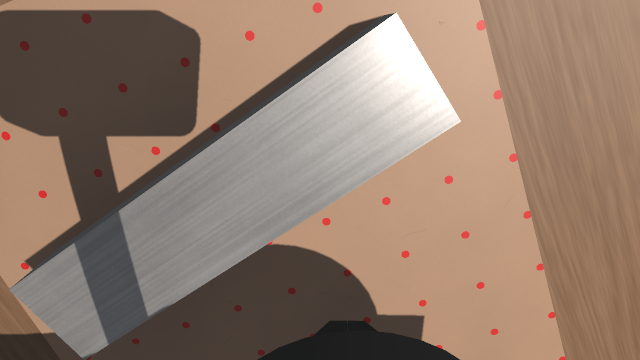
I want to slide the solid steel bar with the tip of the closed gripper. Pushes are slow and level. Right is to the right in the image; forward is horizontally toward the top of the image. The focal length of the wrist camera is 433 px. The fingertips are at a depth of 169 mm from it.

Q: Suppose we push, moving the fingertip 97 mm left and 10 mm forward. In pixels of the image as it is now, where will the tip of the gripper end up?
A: (96, 301)

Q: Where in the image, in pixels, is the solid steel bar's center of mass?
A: (226, 196)

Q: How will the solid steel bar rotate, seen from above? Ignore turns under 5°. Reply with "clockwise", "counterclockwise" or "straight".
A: clockwise
